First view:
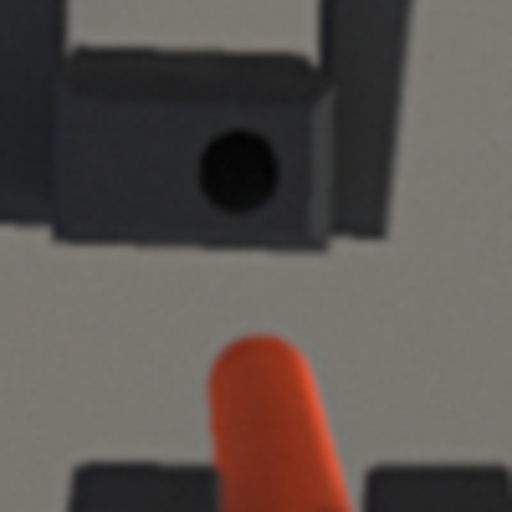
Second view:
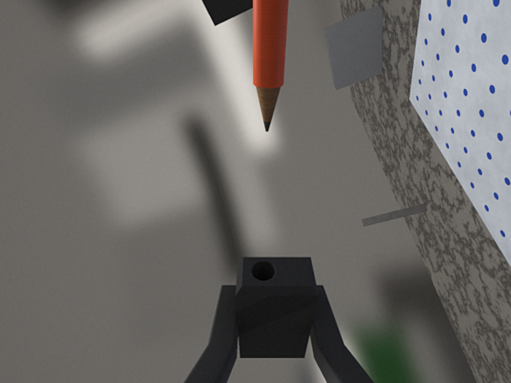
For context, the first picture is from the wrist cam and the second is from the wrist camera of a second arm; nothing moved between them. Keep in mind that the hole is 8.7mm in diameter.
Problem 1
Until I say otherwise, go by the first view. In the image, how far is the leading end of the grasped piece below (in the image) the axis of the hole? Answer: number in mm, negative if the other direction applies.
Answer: 7.8

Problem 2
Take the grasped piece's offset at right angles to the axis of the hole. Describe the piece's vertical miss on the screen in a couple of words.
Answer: Too far down
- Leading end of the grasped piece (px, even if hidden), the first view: [253, 352]
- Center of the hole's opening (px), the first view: [237, 171]
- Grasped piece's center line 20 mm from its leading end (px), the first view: [264, 410]
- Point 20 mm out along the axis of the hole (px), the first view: [245, 198]
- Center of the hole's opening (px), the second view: [263, 270]
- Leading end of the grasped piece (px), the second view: [266, 131]
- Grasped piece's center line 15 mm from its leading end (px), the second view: [268, 75]
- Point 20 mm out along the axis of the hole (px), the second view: [264, 231]
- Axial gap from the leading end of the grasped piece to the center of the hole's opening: 51.2 mm
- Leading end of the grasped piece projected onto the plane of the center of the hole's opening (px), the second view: [263, 254]
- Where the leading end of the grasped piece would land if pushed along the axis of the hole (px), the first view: [232, 249]
